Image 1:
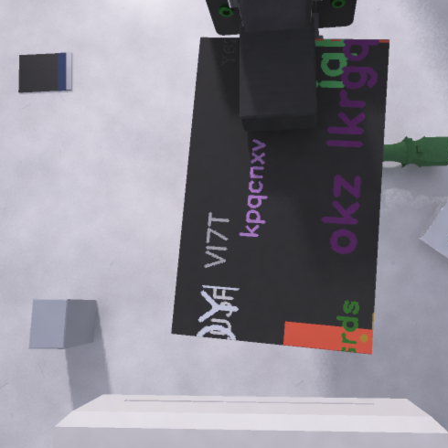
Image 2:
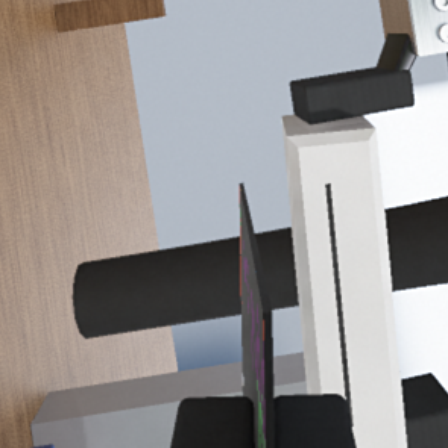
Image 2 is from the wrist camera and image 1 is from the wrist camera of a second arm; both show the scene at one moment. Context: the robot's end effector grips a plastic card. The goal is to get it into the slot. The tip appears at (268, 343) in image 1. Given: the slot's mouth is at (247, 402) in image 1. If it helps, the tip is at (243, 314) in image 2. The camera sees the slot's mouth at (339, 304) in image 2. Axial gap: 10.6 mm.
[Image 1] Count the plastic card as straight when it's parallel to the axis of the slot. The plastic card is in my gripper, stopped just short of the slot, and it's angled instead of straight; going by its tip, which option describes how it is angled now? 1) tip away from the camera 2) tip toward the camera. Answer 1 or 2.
1

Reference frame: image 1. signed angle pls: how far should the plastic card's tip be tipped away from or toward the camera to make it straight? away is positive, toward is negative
-3°

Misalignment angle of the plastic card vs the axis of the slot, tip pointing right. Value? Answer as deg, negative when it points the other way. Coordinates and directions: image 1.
-5

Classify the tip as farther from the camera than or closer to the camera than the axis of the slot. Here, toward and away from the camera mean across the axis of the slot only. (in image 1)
Farther

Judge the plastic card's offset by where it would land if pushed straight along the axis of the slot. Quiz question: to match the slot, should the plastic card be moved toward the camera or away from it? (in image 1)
Toward it

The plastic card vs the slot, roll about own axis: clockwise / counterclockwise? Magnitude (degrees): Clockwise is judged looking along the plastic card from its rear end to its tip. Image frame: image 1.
4 deg clockwise
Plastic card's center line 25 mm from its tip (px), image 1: (275, 250)
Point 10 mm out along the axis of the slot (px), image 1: (248, 354)
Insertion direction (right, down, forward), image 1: [0.00, 0.99, -0.15]
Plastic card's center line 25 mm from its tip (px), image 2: (248, 360)
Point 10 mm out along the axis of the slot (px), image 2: (344, 323)
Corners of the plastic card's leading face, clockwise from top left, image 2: (239, 189), (243, 189), (247, 443), (243, 444)
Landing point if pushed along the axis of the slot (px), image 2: (244, 295)
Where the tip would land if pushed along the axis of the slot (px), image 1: (268, 384)
